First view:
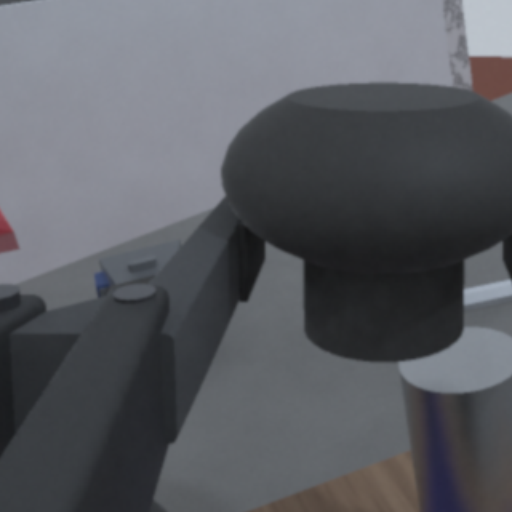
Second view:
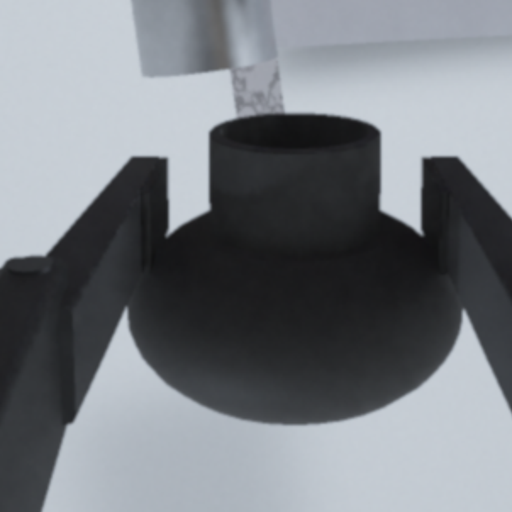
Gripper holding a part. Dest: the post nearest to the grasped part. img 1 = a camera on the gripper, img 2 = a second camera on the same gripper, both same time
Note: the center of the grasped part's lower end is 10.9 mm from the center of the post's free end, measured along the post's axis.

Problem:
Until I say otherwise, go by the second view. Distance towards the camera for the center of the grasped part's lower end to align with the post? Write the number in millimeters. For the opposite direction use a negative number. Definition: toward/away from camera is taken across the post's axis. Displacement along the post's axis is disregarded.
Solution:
-7.4
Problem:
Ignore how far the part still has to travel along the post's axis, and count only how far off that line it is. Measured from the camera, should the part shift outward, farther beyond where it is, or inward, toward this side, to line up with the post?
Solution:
Outward
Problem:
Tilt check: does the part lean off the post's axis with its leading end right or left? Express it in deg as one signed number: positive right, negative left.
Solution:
7
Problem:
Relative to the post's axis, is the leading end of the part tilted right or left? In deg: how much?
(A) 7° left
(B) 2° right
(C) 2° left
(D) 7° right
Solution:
D
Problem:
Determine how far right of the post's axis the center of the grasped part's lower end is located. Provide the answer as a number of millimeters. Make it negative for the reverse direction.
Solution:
11.6
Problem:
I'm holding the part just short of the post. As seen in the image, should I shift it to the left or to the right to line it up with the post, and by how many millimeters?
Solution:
To the left, 11.6 mm
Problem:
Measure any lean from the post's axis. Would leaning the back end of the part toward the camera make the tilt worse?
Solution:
No
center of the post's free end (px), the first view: (460, 357)
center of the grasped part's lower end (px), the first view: (383, 326)
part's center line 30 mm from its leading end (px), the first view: (383, 148)
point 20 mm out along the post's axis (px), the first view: (446, 250)
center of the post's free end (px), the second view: (210, 65)
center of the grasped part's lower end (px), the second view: (295, 130)
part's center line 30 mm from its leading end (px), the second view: (295, 318)
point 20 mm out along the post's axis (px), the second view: (227, 188)
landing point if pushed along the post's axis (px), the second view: (285, 59)
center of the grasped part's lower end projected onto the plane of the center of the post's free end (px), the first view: (392, 386)
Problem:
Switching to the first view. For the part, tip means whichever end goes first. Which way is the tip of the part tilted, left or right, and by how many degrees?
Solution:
Left, 8 degrees
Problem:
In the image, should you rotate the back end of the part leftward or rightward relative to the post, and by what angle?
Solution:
Leftward, 8°
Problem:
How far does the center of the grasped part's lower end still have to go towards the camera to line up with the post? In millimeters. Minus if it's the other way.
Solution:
-6.3
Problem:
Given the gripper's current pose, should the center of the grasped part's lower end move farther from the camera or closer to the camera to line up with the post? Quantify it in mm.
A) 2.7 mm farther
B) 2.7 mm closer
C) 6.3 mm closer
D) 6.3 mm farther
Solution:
D
